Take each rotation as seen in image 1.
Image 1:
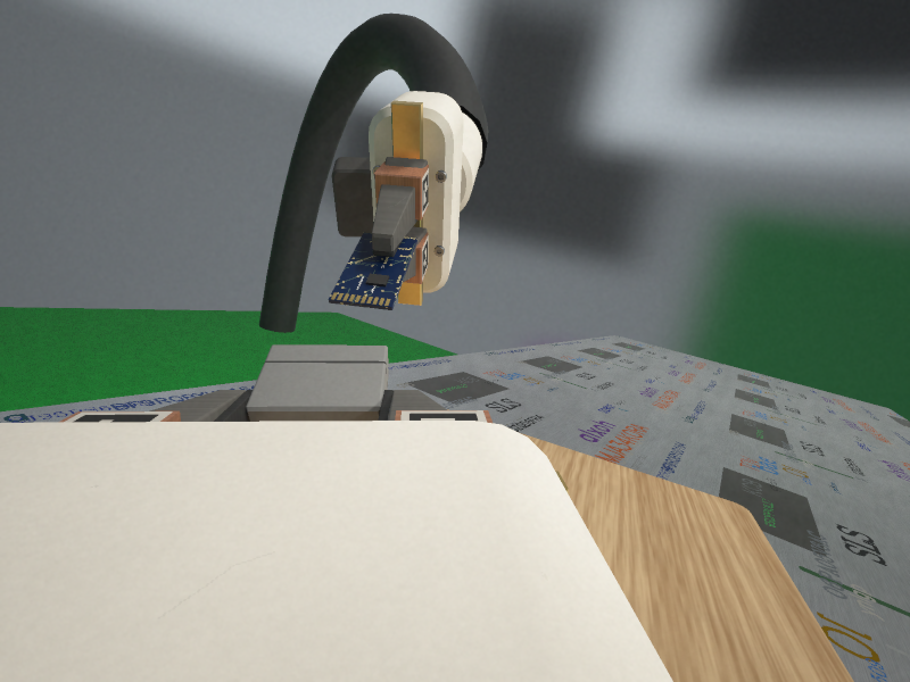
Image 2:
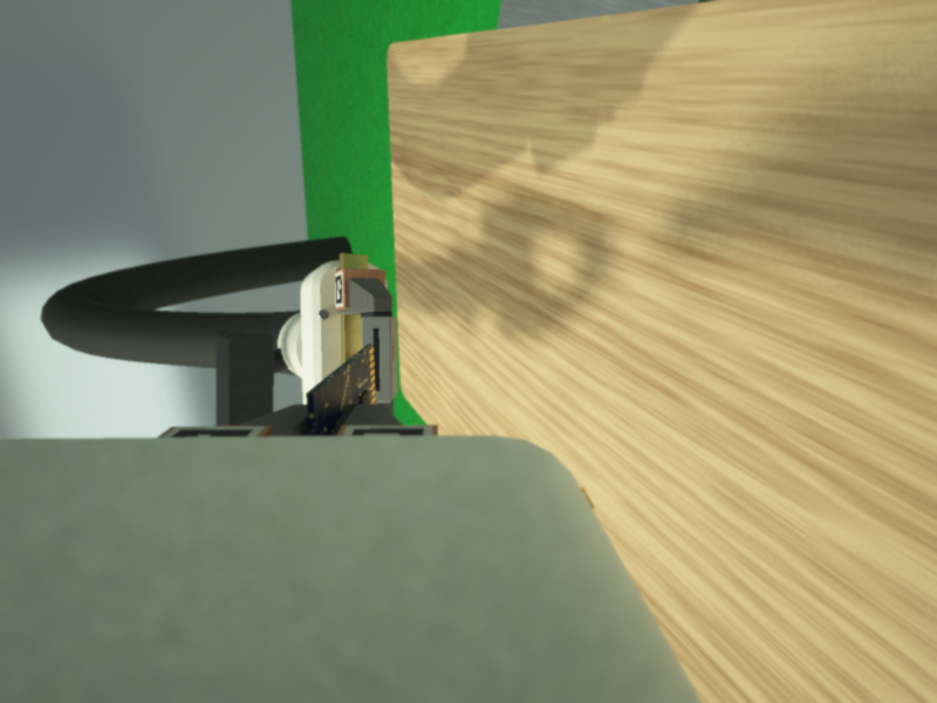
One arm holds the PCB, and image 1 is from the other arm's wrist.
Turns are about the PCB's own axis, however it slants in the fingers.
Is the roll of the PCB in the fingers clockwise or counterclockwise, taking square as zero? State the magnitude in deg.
Clockwise, 0.8°
